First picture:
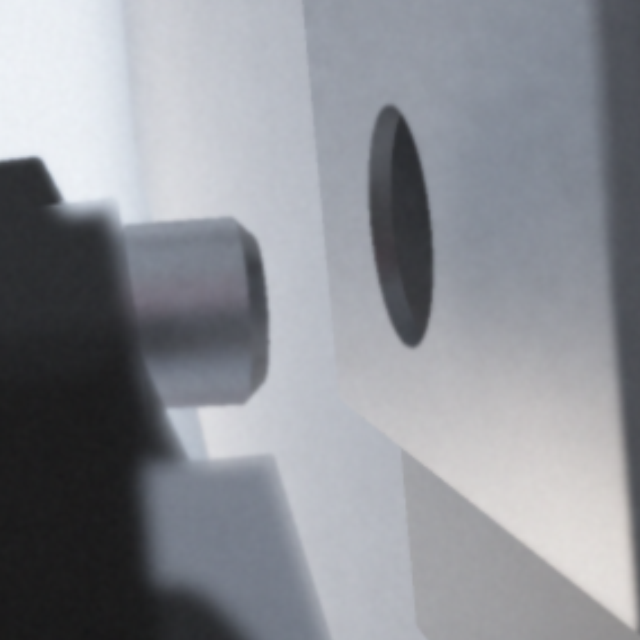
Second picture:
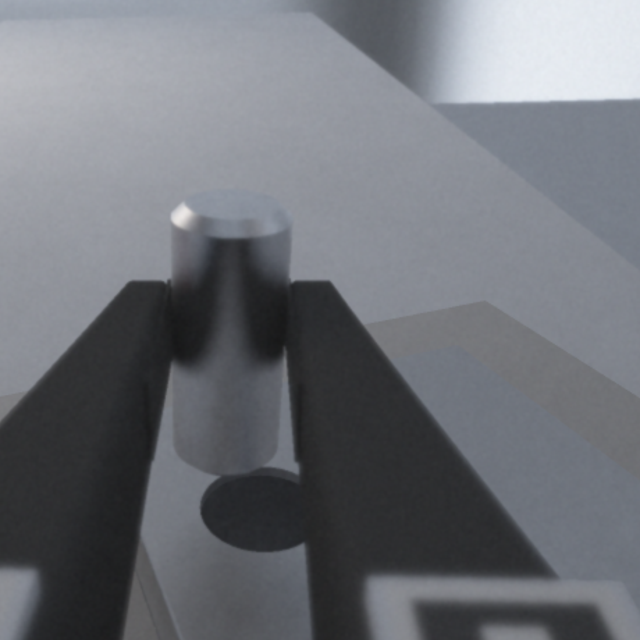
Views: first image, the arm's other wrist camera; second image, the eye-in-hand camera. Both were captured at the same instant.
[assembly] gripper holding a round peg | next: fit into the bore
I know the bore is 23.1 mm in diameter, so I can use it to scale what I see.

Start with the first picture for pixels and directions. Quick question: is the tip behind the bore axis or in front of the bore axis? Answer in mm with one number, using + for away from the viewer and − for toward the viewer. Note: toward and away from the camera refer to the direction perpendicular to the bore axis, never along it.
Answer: 2.0
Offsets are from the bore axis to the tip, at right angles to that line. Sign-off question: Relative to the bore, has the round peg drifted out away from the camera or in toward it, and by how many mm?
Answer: Out away from the camera, 2.0 mm
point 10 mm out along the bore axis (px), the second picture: (262, 462)
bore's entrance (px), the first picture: (397, 227)
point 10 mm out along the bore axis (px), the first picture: (289, 238)
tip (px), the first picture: (257, 309)
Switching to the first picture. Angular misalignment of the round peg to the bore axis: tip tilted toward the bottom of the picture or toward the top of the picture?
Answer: down
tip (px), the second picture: (225, 450)
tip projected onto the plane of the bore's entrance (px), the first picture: (400, 294)
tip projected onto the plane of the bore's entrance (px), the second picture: (226, 509)
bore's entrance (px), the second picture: (262, 506)
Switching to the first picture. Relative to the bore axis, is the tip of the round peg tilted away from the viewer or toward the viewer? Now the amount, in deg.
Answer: away, 1°
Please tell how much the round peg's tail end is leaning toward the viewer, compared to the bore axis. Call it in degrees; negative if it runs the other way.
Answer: 1
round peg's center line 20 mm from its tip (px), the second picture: (228, 350)
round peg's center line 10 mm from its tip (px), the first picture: (153, 315)
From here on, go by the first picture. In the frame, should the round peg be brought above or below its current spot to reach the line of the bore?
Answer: Above
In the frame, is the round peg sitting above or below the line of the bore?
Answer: Below
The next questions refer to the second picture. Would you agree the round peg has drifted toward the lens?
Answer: Yes
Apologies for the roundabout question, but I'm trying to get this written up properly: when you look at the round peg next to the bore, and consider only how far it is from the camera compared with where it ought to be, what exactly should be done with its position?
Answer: Move it farther from the camera
